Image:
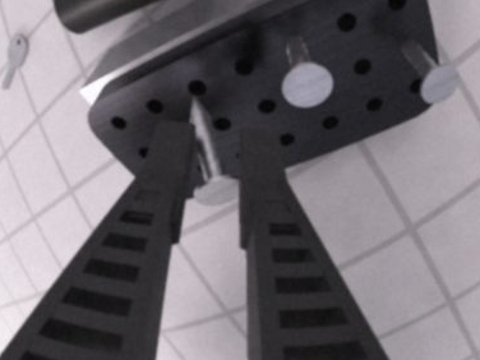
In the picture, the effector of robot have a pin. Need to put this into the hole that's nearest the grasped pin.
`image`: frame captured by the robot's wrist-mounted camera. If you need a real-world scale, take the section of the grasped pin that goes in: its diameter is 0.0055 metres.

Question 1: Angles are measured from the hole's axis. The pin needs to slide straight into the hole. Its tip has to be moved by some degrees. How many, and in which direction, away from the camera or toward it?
5.4 degrees, away from the camera.
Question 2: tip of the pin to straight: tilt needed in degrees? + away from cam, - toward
+5.4°
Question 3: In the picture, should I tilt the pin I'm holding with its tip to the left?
No
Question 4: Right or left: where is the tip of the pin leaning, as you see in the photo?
left
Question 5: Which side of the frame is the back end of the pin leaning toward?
Right
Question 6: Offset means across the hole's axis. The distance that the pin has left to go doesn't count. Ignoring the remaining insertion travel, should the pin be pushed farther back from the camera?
Yes.
